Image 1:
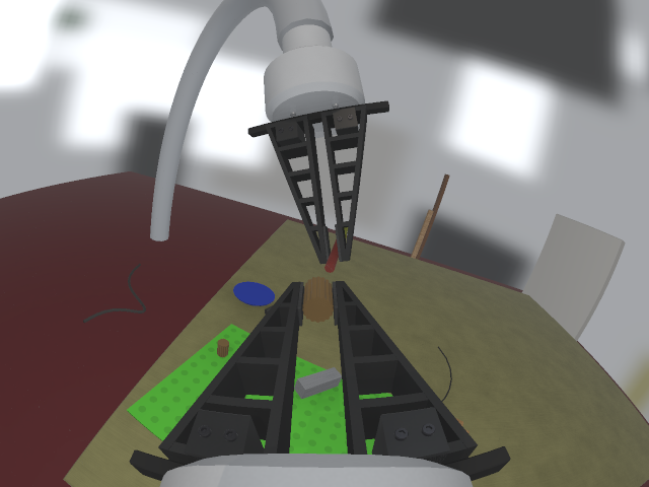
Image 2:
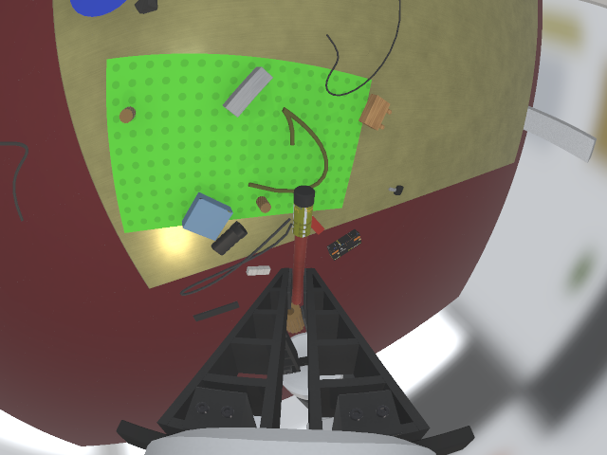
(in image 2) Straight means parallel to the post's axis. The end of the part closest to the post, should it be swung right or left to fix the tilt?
It should be swung right.

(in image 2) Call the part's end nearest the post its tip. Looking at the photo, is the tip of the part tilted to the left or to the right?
To the left.

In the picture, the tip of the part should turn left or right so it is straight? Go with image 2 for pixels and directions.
right

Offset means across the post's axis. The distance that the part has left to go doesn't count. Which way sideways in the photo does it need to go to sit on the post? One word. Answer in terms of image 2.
right

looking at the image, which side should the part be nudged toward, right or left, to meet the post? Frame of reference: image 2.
right

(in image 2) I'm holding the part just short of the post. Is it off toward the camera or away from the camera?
It's off away from the camera.
